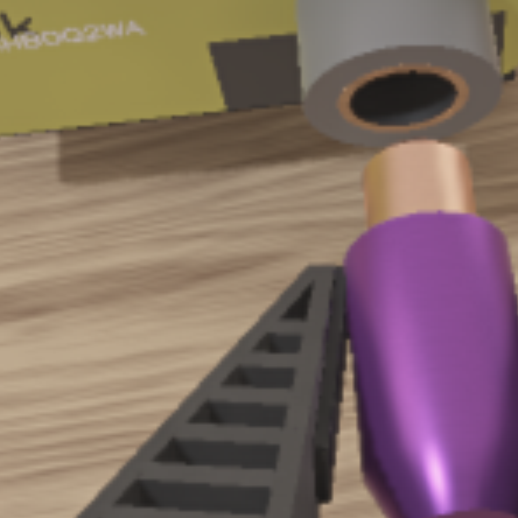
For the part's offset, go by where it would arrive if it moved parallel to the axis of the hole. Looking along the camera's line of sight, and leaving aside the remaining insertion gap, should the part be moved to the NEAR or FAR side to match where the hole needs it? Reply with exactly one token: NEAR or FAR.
FAR

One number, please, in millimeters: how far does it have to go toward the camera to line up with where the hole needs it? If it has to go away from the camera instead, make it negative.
-2 mm

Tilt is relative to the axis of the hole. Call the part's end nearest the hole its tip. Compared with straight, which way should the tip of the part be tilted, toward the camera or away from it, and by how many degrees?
Toward the camera, 10°

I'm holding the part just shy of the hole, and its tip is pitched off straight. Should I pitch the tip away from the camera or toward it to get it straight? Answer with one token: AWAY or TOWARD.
TOWARD
